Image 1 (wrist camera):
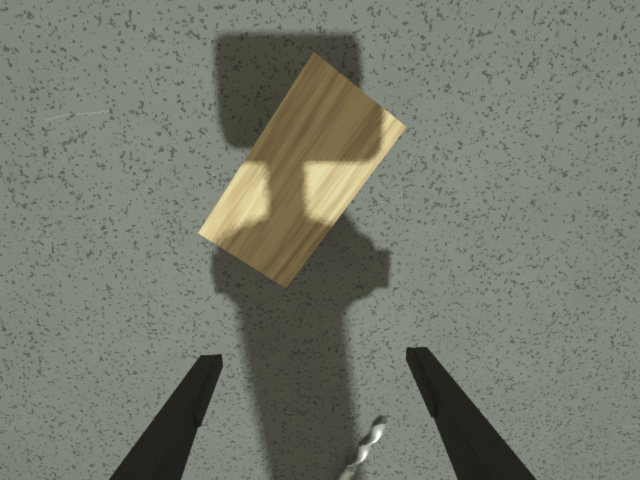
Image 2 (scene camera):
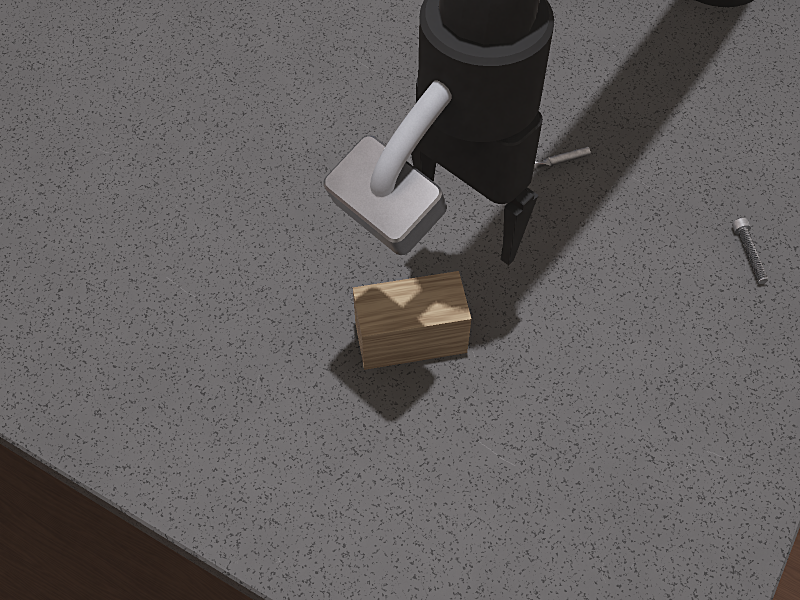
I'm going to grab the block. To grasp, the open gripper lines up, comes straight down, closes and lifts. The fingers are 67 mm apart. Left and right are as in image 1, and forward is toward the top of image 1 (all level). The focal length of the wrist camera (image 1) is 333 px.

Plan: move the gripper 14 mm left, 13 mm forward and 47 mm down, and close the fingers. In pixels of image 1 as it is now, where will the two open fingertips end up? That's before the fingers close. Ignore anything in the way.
[215, 276] and [352, 272]

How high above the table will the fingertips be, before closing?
21 mm

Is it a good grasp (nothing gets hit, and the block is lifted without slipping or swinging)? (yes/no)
no
